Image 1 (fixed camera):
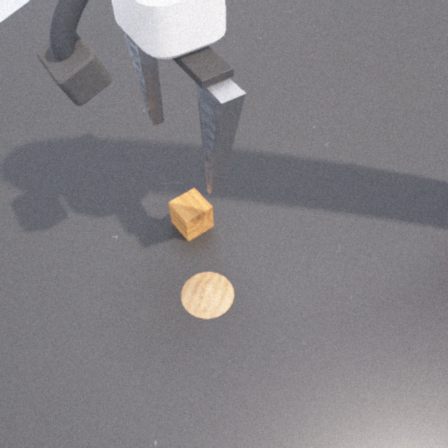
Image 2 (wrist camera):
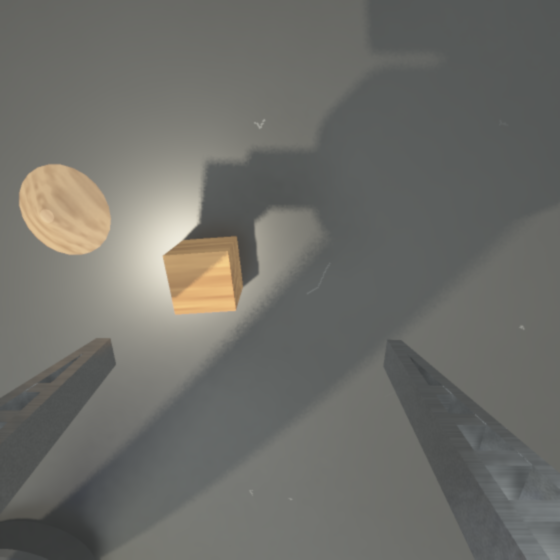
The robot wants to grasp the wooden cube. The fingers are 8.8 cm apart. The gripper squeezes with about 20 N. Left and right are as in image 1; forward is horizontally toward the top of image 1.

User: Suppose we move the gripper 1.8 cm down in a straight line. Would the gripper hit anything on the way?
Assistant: No
